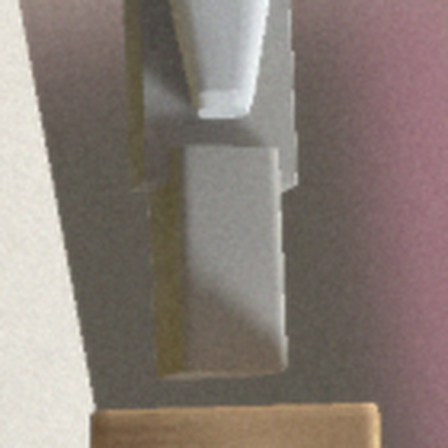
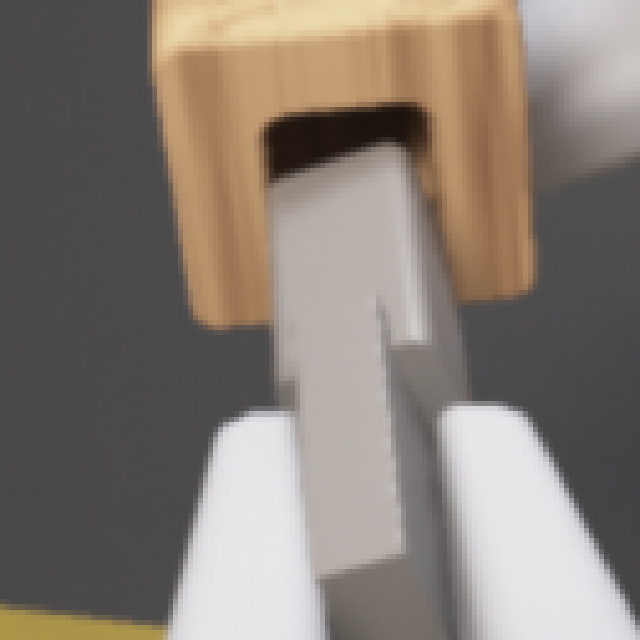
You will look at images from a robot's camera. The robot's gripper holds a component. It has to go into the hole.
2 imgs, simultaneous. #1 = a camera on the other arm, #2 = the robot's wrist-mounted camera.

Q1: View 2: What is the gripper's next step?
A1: Twist the component 15° clockwise, as seen from its rear end. Then push it straight in.

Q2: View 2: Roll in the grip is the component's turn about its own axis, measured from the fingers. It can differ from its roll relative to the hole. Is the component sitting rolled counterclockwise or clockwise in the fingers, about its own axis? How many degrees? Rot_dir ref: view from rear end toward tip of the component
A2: Counterclockwise, 21°

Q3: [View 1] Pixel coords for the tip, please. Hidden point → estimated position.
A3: [219, 374]

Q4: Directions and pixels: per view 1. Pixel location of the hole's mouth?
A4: [225, 411]

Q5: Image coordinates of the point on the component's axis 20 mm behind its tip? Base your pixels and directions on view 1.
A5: [212, 170]

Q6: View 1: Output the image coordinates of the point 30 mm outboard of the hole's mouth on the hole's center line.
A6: [216, 105]

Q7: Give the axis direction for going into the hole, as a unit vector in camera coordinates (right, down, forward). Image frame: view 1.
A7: [0.03, 1.00, -0.05]

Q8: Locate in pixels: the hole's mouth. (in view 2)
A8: [352, 179]

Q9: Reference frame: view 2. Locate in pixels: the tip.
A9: [356, 215]

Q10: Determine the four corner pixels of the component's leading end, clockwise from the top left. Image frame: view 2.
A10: [263, 184], [400, 139], [447, 244], [314, 287]

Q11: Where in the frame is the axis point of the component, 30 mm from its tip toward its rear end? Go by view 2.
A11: [387, 516]

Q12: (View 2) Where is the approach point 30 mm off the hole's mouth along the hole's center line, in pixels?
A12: [383, 468]

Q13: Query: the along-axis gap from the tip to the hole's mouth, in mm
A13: 4 mm

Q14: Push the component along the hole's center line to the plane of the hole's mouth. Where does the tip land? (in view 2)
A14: [353, 184]

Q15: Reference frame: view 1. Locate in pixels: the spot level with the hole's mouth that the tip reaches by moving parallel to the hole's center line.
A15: [220, 411]
